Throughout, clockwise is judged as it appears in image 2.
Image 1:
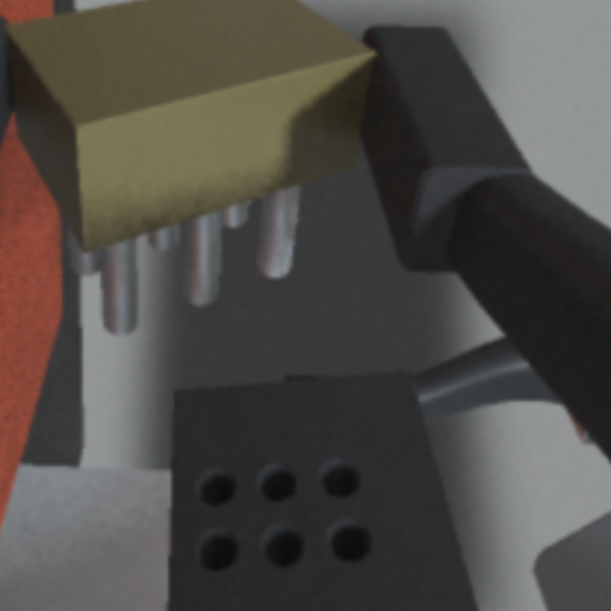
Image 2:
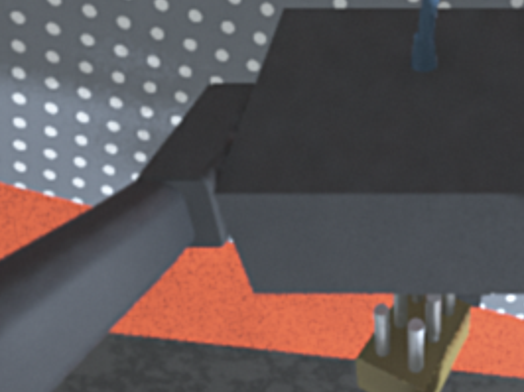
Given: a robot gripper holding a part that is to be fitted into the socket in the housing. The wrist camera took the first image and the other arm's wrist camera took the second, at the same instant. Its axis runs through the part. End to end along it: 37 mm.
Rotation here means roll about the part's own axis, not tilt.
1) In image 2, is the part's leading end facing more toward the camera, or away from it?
toward

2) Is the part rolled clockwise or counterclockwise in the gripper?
clockwise

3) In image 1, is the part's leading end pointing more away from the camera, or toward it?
away
